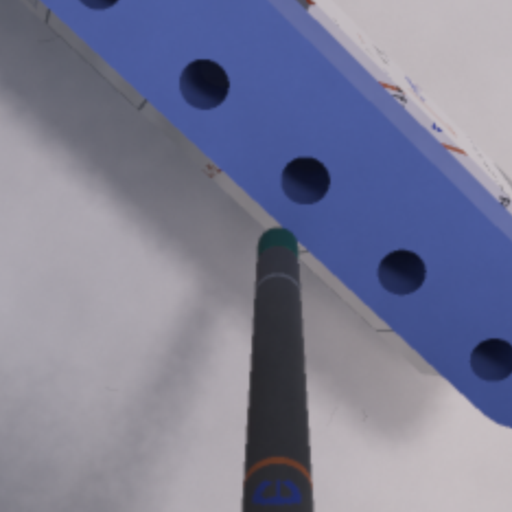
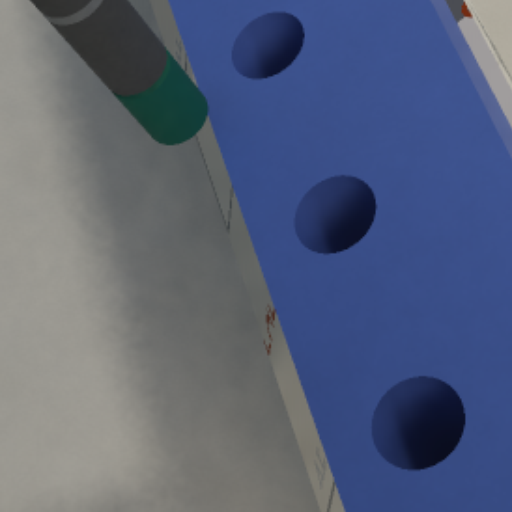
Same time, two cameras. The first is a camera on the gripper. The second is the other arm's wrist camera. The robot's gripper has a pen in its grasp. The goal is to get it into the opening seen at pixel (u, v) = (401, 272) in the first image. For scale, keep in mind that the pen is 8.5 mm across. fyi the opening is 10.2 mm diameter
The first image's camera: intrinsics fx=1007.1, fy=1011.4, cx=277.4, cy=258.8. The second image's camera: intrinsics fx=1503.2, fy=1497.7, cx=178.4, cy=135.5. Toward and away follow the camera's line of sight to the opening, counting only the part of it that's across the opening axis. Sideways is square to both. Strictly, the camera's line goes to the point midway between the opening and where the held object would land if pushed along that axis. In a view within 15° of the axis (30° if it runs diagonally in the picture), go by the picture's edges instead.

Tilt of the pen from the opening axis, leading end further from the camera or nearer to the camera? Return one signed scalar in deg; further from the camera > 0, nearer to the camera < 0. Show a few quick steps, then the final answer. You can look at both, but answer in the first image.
Leading end at (277, 245)
50 mm back along its center line: (277, 341)
If it were straight, that would be at (256, 341)
The difference has a component of 0.8 px nearer to the camera
At about 5.65 px/mm, that's 0.8 / 5.65 = 0.1 mm
Its back end leans asin(0.1 / 50) = 0° that way
Answer: 0
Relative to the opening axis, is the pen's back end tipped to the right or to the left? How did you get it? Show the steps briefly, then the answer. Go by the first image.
Leading end at (277, 245)
50 mm back along its center line: (277, 341)
If it were straight, that would be at (256, 341)
The difference has a component of 21.2 px to the right
At about 6.12 px/mm, that's 21.2 / 6.12 = 3.5 mm
Its back end leans asin(3.5 / 50) = 4° that way, so its leading end points to the left
Answer: right
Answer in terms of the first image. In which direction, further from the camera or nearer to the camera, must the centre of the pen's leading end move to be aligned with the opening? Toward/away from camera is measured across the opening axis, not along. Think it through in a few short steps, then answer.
The first image: leading end at (277, 245), opening at (401, 272)
The second image: leading end at (180, 119), opening at (334, 214)
Let g be the gap along the axis, d the offset away from the first image's camera, and s the offset to the right in the first image
s ≈ -26.2 mm
In the first image it looks -9.1 mm out along the axis: 0.34 g + 0.92 d + 0.17 s = -9.1
In the second image it looks 21.7 mm out along the axis: 0.59 g - 0.37 d - 0.71 s = 21.7
Solving: g = 1.7 mm, d = -5.7 mm
Answer: further
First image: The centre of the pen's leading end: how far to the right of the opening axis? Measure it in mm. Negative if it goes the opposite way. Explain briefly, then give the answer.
Leading end at (277, 245), opening at (401, 272)
Gap along the axis ≈ 1.5 mm
Pushed straight in, it lands at (278, 242)
Its miss has a component of 124.4 px to the left
Scale that way ≈ 4.74 px/mm
Offset = 124.4 / 4.74 = 26.2 mm
Answer: -26.2
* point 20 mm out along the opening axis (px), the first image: (406, 307)
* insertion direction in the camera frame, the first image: [0.07, -0.33, 0.94]
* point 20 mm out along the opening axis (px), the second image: (261, 128)
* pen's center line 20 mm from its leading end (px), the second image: (110, 36)
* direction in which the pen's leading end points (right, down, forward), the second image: [0.41, 0.48, 0.78]
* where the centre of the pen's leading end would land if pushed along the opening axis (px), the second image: (186, 125)
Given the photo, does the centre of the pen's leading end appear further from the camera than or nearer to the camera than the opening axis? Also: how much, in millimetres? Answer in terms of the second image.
further, 26.1 mm
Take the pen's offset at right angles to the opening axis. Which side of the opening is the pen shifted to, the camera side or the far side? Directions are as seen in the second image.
The far side, 26.1 mm.
